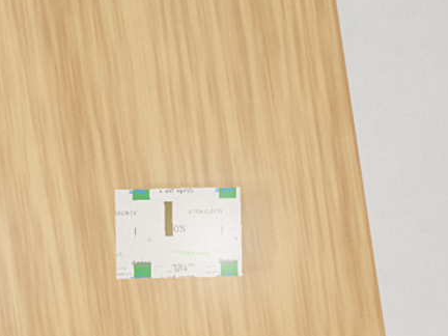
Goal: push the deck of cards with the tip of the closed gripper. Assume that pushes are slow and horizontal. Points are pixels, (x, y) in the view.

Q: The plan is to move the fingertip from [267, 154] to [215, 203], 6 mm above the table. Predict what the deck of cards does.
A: It slides, and turns clockwise by about 15° (seen from above).
